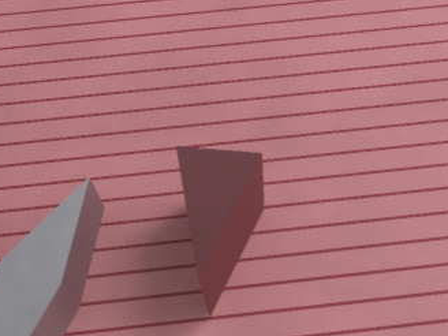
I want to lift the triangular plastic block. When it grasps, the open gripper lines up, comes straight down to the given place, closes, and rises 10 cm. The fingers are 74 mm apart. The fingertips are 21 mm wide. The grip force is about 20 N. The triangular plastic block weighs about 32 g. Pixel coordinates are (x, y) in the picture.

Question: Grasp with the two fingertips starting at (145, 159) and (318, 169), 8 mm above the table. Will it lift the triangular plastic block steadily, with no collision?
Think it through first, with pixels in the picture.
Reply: Way in: clear.
Between the pads: nothing. They close 4 mm to the side of it.
Answer: No
